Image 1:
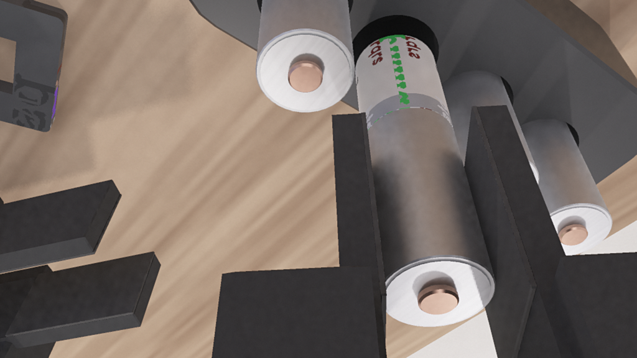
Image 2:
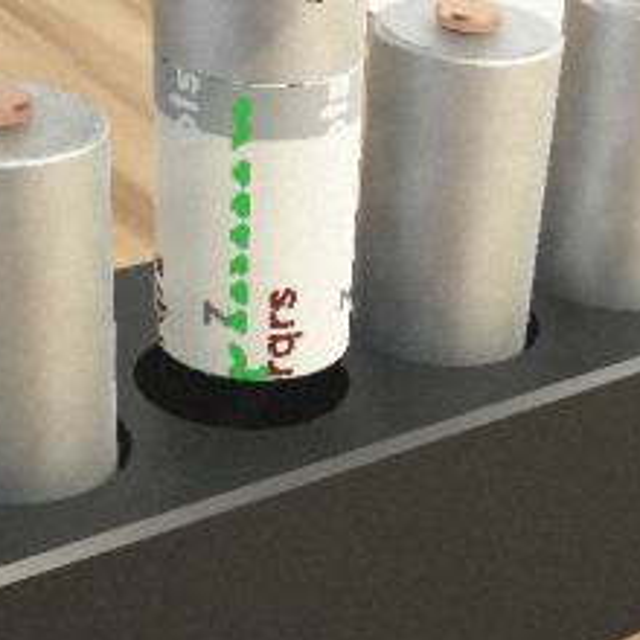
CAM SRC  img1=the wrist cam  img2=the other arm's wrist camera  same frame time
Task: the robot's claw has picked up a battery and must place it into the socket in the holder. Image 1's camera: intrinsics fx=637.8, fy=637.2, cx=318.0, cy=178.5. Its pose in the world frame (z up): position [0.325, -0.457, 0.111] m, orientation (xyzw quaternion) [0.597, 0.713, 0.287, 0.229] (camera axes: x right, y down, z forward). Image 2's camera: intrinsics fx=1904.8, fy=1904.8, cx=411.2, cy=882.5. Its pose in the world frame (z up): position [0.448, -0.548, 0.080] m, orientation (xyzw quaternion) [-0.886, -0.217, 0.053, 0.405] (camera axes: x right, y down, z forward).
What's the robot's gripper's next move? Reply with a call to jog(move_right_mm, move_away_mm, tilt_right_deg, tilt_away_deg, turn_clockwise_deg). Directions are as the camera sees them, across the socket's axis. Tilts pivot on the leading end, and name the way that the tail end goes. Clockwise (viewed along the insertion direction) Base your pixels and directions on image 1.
jog(0.2, -0.7, 0, 0, 0)
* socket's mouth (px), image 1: (393, 55)
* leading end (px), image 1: (394, 69)
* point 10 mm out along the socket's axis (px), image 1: (399, 87)
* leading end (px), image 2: (252, 339)
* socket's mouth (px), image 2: (242, 376)
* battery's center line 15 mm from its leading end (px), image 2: (257, 138)
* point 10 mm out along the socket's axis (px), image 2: (245, 250)
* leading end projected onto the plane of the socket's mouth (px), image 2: (251, 378)
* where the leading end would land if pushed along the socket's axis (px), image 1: (393, 59)

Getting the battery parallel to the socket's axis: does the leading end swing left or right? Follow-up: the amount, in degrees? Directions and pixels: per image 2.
0 degrees
